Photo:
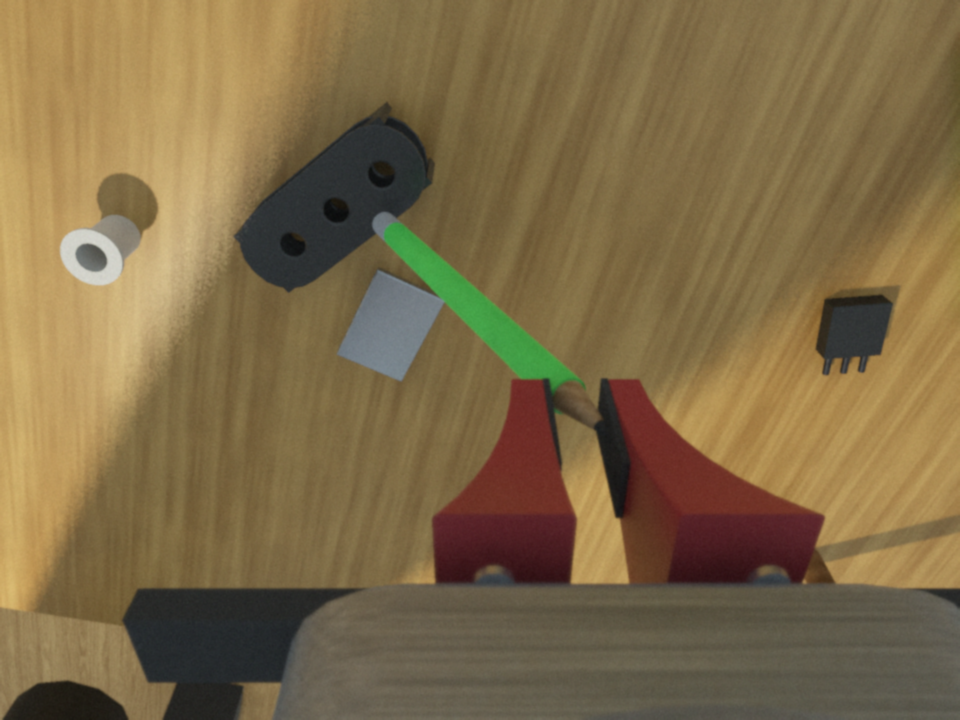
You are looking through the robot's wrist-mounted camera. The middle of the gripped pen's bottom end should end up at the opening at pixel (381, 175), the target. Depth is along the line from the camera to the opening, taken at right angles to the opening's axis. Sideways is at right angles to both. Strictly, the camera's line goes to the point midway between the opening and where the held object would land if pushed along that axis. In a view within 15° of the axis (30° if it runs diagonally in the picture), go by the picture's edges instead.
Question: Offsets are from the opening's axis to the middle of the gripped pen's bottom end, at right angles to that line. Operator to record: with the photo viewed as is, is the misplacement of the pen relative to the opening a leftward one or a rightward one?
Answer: Rightward
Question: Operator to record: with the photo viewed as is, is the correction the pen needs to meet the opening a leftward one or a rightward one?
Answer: Leftward
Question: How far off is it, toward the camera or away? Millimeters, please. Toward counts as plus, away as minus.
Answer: -13.1 mm
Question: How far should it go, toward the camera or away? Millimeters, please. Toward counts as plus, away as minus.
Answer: +13.1 mm
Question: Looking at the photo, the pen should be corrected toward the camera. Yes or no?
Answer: Yes
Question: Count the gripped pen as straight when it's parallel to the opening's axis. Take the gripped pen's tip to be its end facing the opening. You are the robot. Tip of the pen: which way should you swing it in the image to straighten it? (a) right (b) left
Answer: a
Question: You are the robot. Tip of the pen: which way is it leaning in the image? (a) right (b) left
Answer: b
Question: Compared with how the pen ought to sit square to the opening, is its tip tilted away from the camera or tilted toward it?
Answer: Away from the camera
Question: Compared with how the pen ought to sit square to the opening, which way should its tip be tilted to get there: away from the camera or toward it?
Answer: Toward it
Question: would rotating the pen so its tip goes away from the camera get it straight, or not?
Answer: no
